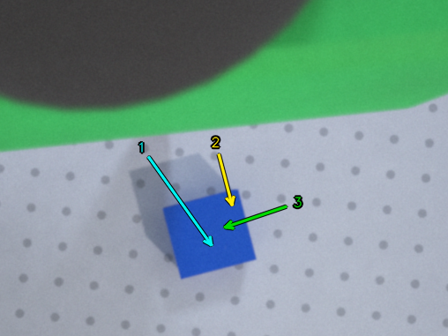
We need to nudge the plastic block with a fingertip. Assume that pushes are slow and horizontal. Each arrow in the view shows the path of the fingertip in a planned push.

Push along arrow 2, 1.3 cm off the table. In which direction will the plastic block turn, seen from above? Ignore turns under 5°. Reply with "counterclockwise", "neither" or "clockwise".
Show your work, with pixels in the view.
The push goes from [218, 154] to [231, 204].
In the view, it goes mostly down.
The center of mass is at [208, 232].
The push's line passes right of the center of mass.
Pushing down, right of the center of mass, turns it clockwise.
Answer: clockwise
